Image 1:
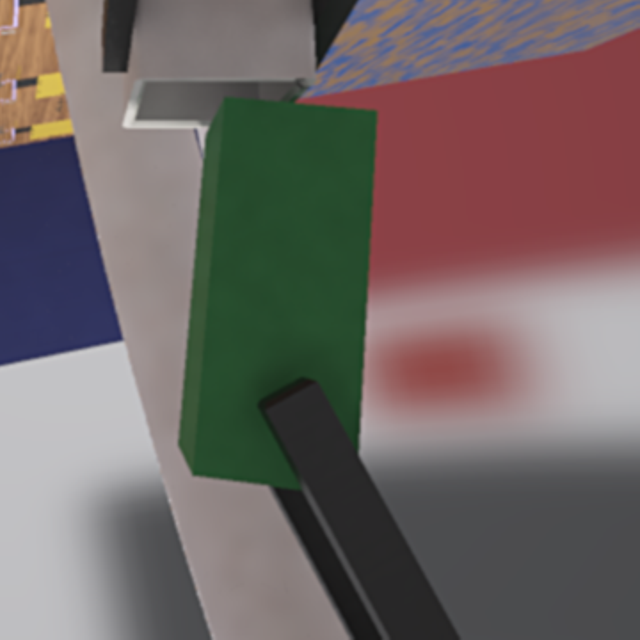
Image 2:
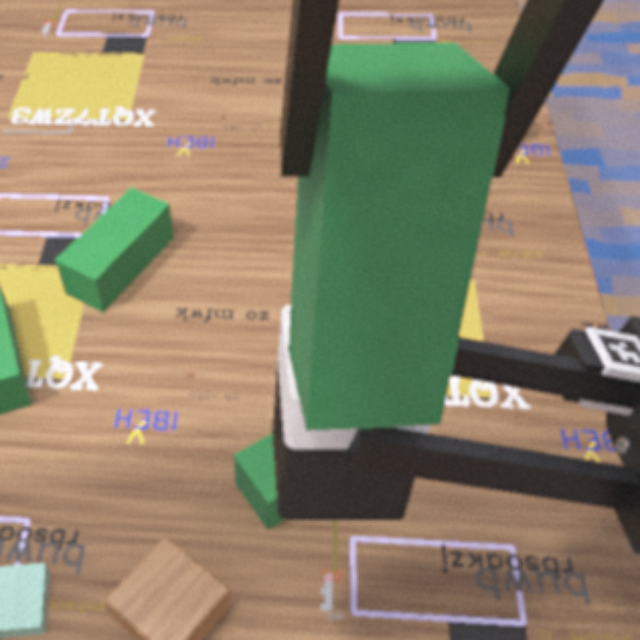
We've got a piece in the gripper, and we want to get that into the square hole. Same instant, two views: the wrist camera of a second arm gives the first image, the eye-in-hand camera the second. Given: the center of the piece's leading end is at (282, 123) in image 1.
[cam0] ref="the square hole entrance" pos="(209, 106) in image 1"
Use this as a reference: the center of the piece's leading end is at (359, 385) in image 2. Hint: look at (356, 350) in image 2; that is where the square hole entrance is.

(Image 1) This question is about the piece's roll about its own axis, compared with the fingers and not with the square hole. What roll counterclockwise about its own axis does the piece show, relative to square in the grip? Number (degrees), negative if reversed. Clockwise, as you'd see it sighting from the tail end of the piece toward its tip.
5
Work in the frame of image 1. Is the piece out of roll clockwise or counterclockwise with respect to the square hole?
Counterclockwise
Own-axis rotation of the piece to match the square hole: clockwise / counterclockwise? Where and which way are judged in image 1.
Clockwise
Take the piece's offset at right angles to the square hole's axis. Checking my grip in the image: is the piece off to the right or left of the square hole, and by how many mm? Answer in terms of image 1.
Right, 14 mm
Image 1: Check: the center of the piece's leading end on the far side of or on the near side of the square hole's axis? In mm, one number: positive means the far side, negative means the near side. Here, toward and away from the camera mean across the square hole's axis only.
5
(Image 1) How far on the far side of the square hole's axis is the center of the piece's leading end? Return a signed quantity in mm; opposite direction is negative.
5
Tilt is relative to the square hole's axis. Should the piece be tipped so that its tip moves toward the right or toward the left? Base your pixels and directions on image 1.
Its tip should move toward the left.
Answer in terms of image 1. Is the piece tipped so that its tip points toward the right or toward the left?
Its tip points toward the right.
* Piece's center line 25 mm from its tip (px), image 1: (273, 242)
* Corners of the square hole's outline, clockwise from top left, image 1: (147, 82), (302, 82), (260, 125), (133, 125)
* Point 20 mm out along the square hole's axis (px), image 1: (212, 202)
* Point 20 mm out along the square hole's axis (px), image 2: (367, 282)
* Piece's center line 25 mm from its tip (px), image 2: (371, 288)
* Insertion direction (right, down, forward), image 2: [-0.02, 0.75, 0.66]
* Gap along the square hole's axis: 3 mm
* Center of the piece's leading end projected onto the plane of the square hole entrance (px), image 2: (357, 395)
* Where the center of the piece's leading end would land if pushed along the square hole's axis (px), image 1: (281, 108)
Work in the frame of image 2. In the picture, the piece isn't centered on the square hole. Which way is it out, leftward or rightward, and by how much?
Rightward, 2 mm
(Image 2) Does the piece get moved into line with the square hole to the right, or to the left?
left
